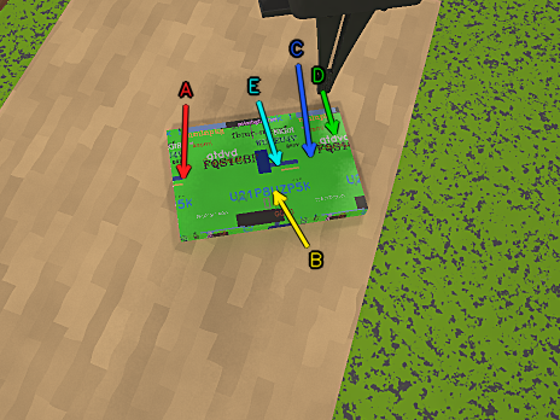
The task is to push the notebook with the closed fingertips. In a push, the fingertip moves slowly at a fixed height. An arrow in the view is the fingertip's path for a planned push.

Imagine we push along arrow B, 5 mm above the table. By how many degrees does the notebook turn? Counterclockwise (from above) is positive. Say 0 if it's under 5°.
0
